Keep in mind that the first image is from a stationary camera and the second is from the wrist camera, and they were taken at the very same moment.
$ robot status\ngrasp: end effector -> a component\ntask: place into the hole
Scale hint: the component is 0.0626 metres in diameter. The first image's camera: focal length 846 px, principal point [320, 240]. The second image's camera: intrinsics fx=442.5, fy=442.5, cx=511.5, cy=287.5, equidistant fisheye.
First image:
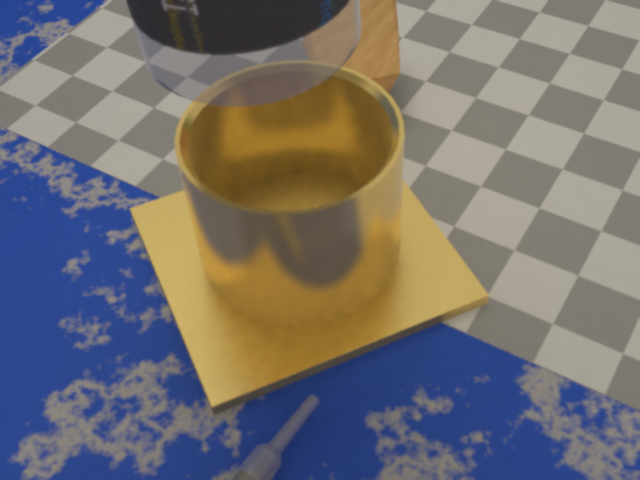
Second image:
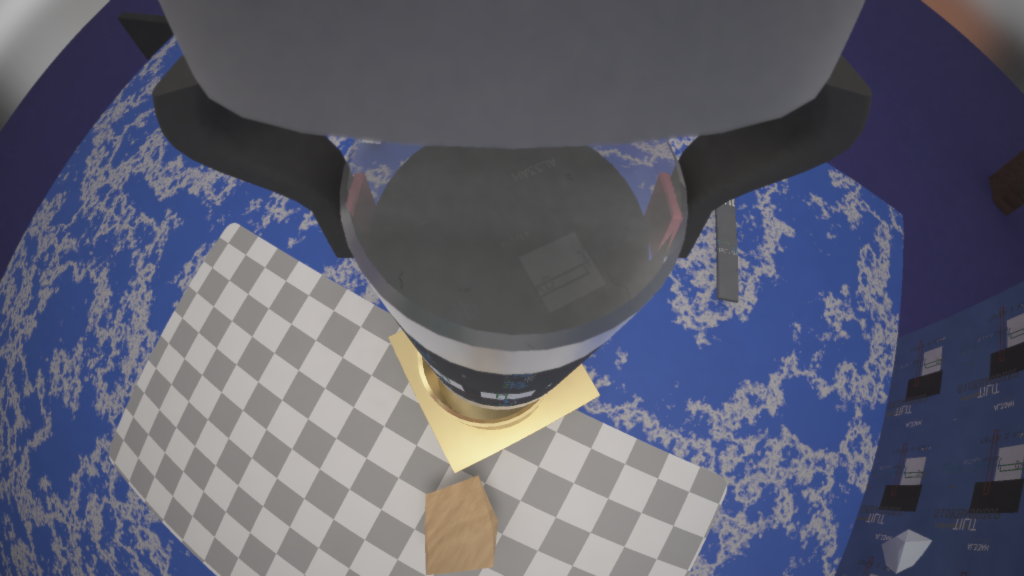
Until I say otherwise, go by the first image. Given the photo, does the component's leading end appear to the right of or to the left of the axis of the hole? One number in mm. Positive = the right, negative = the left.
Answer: -7.8
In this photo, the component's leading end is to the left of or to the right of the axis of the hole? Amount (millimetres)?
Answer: left, 7.8 mm
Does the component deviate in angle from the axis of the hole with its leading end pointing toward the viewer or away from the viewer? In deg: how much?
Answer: toward, 1 deg
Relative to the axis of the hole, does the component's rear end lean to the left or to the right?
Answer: left
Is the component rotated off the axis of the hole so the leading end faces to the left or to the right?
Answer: right
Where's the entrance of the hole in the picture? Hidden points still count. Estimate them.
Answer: [289, 130]
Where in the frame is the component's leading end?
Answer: [253, 40]
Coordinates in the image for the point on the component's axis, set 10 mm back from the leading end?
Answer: [247, 10]
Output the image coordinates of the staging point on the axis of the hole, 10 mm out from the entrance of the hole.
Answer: [286, 106]
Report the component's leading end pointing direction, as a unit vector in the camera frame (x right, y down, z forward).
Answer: [0.10, 0.66, 0.75]
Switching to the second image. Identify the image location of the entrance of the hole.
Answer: [486, 353]
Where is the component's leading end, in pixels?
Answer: [500, 336]
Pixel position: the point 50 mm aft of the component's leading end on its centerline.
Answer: [503, 298]
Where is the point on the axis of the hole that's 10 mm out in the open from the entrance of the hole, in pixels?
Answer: [485, 349]
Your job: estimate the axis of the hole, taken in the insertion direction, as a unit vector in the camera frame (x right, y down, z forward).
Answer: [0.00, 0.34, 0.94]
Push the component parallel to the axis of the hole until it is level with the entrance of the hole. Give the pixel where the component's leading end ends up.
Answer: [501, 352]
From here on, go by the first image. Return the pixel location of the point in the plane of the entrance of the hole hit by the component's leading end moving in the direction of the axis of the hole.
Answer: [264, 131]
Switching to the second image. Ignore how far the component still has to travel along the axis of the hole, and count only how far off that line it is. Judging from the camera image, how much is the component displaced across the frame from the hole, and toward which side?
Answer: 7.9 mm toward the right
